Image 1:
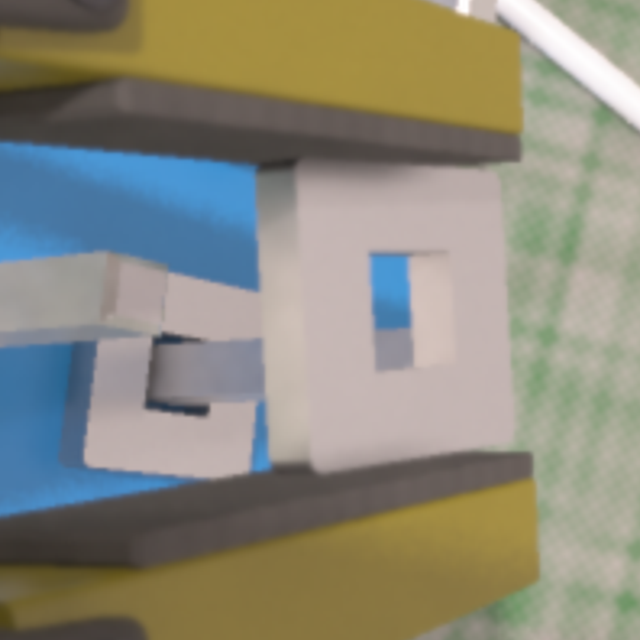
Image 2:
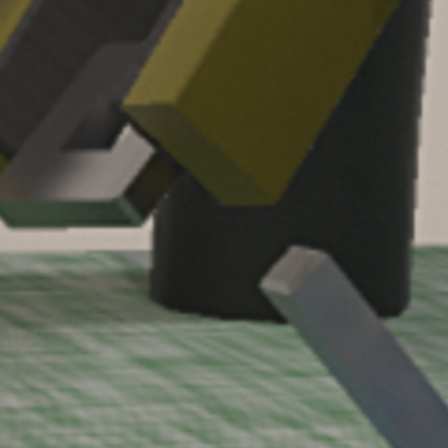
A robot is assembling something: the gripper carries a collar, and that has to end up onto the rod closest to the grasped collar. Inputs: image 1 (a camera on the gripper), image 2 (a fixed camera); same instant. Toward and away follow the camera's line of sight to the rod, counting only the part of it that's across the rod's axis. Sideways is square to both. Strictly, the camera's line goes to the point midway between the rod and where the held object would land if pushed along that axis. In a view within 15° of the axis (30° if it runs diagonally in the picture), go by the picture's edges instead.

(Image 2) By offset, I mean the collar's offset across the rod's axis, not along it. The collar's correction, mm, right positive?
5.2 mm
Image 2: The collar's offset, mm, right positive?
-5.2 mm
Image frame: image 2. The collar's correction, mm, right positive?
5.2 mm
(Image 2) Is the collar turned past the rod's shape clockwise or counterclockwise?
counterclockwise
